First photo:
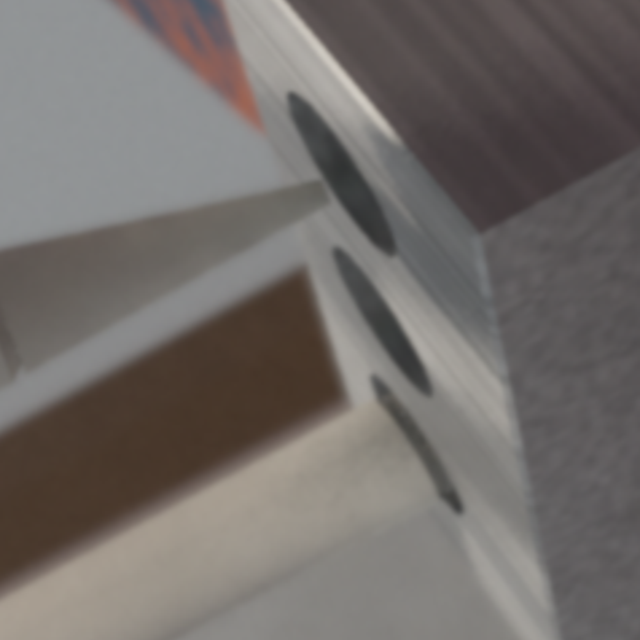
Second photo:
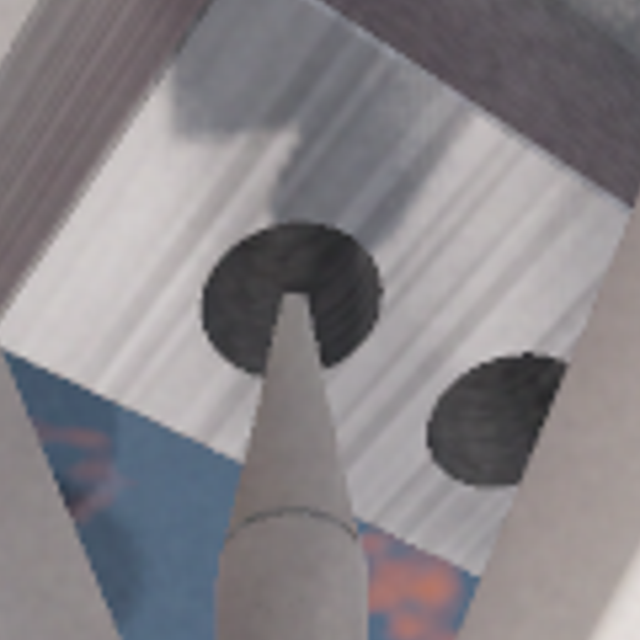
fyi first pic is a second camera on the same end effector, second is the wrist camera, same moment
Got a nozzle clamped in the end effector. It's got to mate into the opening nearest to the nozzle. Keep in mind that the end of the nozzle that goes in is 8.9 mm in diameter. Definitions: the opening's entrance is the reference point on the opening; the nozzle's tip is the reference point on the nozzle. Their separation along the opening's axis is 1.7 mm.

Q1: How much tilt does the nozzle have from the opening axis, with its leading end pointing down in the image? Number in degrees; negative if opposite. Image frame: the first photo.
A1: 8
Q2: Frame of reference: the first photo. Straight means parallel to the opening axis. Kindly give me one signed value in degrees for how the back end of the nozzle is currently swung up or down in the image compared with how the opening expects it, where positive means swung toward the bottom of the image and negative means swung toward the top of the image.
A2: -8°
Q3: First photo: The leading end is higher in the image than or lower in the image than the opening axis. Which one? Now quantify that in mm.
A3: lower, 0.5 mm
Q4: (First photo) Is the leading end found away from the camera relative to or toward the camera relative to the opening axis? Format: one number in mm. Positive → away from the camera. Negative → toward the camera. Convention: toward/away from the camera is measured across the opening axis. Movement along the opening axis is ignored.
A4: -1.4
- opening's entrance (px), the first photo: [340, 174]
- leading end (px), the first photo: [324, 191]
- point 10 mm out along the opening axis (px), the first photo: [207, 247]
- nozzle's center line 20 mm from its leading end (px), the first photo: [39, 299]
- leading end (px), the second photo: [294, 302]
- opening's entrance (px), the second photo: [291, 304]
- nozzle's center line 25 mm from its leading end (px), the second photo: [292, 583]
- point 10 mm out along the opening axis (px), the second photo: [310, 401]
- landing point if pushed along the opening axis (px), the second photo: [291, 286]
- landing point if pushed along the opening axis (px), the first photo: [348, 178]
